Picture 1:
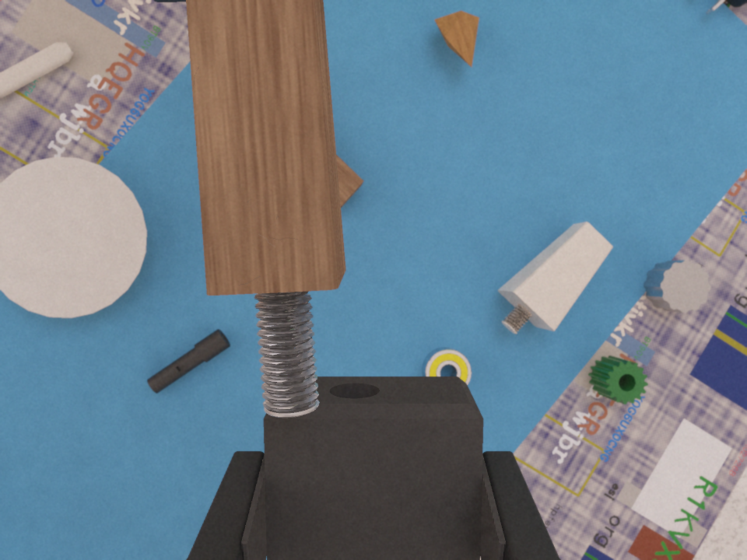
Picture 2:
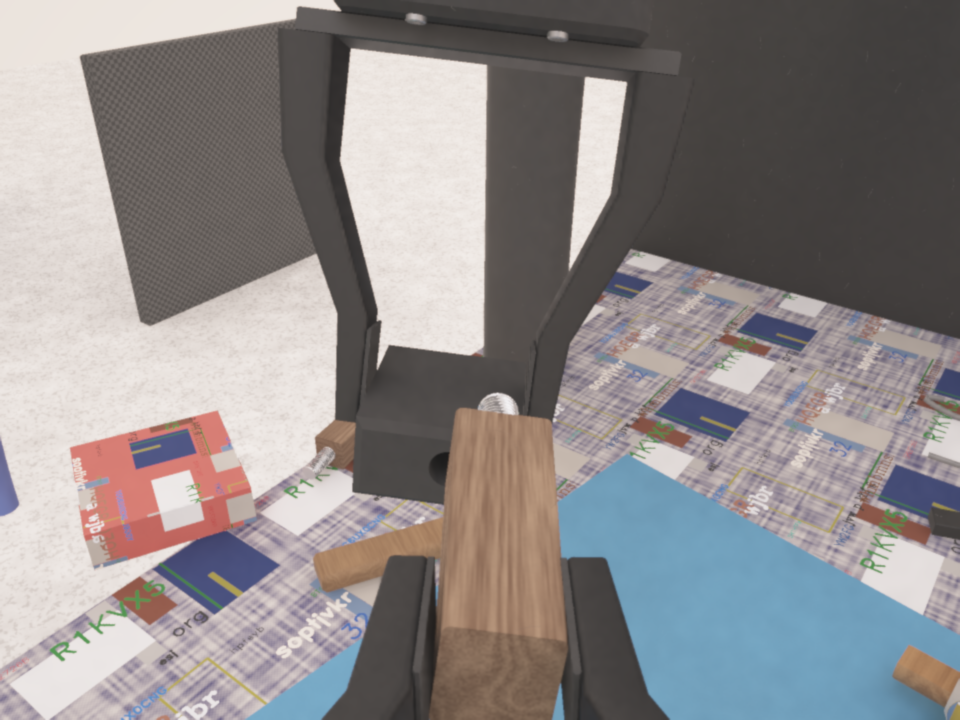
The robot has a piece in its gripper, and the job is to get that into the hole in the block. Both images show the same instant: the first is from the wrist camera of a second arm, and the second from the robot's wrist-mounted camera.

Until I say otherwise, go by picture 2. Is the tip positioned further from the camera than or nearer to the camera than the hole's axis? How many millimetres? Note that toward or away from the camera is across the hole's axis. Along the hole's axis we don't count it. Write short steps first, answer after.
Picture 2: tip at (497, 410), hole at (448, 469)
Picture 1: tip at (291, 408), hole at (354, 390)
Let g be the gap along the axis, d the offset away from picture 2's camera, and s the offset to the right in picture 2
s ≈ 9.6 mm
In picture 2 it looks -16.3 mm out along the axis: 0.53 g + 0.85 d - 0.04 s = -16.3
In picture 1 it looks -3.0 mm out along the axis: 0.95 g + 0.3 d + 0.02 s = -3.0
Solving: g = 3.2 mm, d = -20.7 mm
Answer: nearer, 20.7 mm
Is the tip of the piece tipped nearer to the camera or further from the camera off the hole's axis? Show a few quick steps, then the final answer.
If it were straight, the piece would be seen about 27° from end-on
It's seen about 26° from end-on
Its back end leans 27 - 26 = 1° nearer to the camera, so its tip points further from the camera
Answer: further
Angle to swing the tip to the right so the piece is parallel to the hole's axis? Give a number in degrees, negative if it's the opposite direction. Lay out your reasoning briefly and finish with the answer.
Tip at (497, 410)
50 mm back along its center line: (497, 525)
If it were straight, that would be at (482, 531)
The difference has a component of 13.5 px to the right
At about 5.32 px/mm, that's 13.5 / 5.32 = 2.5 mm
Its back end leans asin(2.5 / 50) = 3° that way, so its tip points to the left
Answer: 3
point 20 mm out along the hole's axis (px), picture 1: (354, 295)
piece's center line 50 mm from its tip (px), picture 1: (269, 117)
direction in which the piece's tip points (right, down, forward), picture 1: [0.05, 0.98, 0.17]
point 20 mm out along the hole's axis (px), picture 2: (439, 513)
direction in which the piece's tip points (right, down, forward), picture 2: [0.02, -0.38, 0.93]
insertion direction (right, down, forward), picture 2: [0.08, -0.40, 0.91]
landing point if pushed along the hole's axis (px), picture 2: (498, 404)
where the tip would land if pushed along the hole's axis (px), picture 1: (292, 425)
